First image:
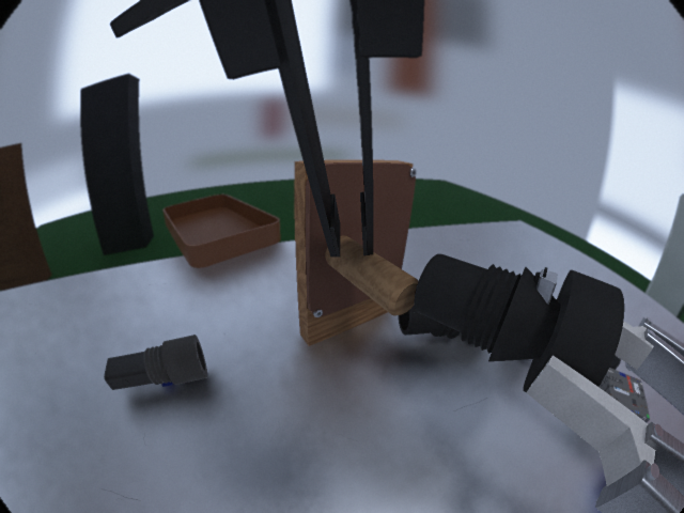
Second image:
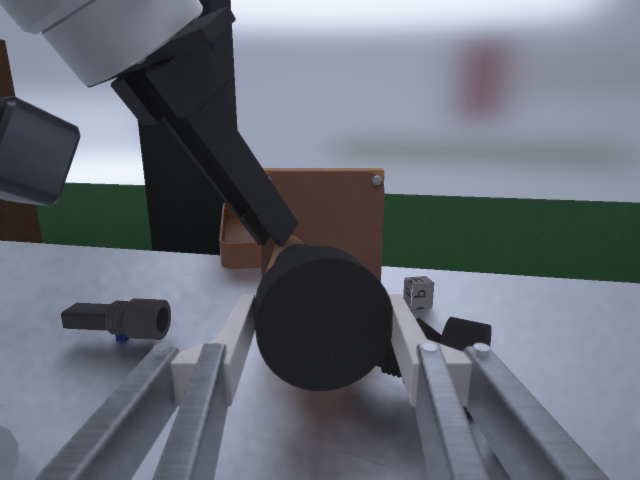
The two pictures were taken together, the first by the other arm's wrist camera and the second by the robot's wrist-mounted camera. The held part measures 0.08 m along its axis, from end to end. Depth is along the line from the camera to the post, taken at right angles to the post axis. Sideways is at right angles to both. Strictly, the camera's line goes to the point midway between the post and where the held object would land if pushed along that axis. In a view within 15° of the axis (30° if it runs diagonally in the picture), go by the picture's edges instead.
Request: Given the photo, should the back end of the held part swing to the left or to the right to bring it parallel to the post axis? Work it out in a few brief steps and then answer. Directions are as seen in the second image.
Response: Leading end at x=299, y=270
50 mm back along its center line: x=314, y=300
If it were straight, that would be at x=294, y=310
The difference has a component of 17.3 px to the right
At about 2.36 px/mm, that's 17.3 / 2.36 = 7.3 mm
Its back end leans asin(7.3 / 50) = 8° that way, so its leading end points to the left
Final answer: left
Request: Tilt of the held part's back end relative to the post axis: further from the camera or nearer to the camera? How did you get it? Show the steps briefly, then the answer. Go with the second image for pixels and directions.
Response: Leading end at x=299, y=270
50 mm back along its center line: x=314, y=300
If it were straight, that would be at x=294, y=310
The difference has a component of 12.8 px nearer to the camera
At about 2.17 px/mm, that's 12.8 / 2.17 = 5.9 mm
Its back end leans asin(5.9 / 50) = 7° that way, so its leading end points further from the camera
Final answer: nearer
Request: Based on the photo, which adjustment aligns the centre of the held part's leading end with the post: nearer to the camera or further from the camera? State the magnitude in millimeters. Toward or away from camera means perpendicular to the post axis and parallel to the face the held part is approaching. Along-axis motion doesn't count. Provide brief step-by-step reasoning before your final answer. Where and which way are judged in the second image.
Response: The second image: leading end at x=299, y=270, post at x=282, y=280
The first image: leading end at x=430, y=283, post at x=407, y=299
Let g be the gap along the axis, d the offset away from the second image's camera, and s the offset to the right in the second image
s ≈ 8.0 mm
In the second image it looks -7.4 mm out along the axis: 0.37 g + 0.93 d - 0.04 s = -7.4
In the first image it looks 4.7 mm out along the axis: 0.87 g + 0.24 d + 0.43 s = 4.7
Solving: g = 4.0 mm, d = -9.2 mm
Final answer: further, 9.2 mm
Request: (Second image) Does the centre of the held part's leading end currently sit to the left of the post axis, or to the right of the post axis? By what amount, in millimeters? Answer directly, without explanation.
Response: right, 8.0 mm
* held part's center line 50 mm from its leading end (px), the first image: x=533, y=324
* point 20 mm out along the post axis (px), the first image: x=440, y=322
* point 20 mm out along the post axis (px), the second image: x=279, y=295
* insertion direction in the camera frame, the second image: [0.00, -0.28, 0.96]
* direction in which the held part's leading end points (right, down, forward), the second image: [-0.17, -0.19, 0.97]
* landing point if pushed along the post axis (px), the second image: x=300, y=267
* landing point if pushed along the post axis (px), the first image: x=424, y=279
